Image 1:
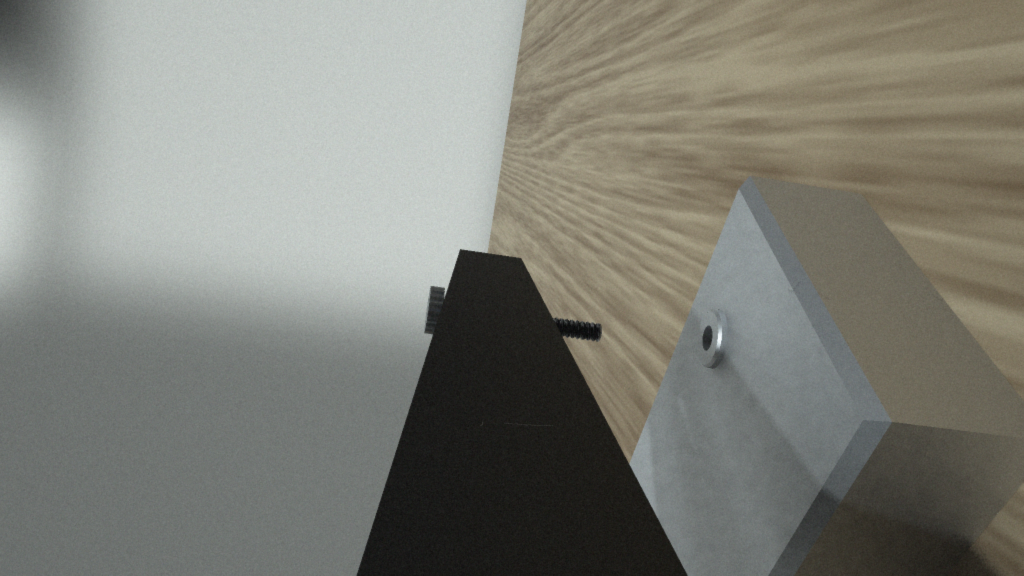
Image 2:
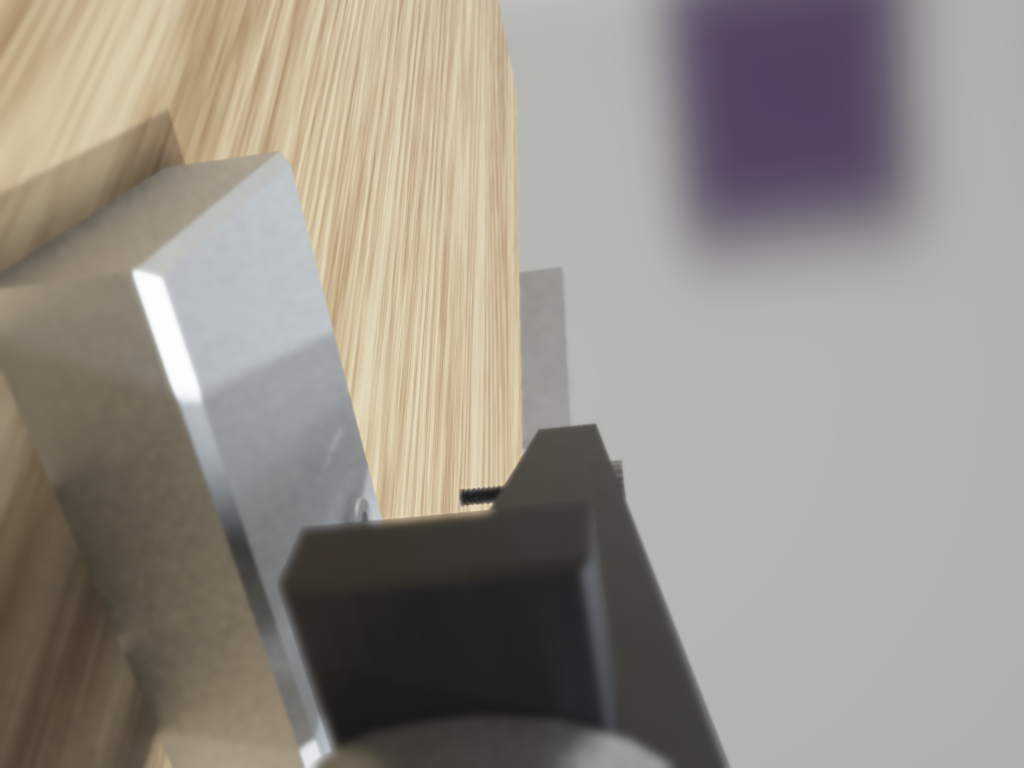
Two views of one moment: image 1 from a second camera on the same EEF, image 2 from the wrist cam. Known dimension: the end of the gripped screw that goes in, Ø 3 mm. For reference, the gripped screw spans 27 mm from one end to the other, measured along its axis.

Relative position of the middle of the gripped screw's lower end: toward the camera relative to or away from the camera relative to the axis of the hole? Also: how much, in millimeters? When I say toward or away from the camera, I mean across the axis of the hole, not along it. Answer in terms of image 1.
away, 2.4 mm

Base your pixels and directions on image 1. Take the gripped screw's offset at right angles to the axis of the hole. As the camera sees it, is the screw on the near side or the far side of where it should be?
the far side
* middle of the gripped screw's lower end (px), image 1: [599, 332]
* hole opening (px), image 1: [707, 338]
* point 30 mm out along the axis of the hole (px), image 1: [516, 312]
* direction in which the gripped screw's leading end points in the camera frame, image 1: [0.98, 0.14, 0.13]
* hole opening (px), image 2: [365, 523]
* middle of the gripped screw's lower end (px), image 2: [460, 497]
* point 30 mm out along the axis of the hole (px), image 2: [545, 506]
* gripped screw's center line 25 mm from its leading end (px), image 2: [613, 483]
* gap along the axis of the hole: 16.4 mm
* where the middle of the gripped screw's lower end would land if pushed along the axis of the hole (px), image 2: [363, 507]
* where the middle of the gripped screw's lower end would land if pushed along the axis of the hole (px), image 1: [700, 346]
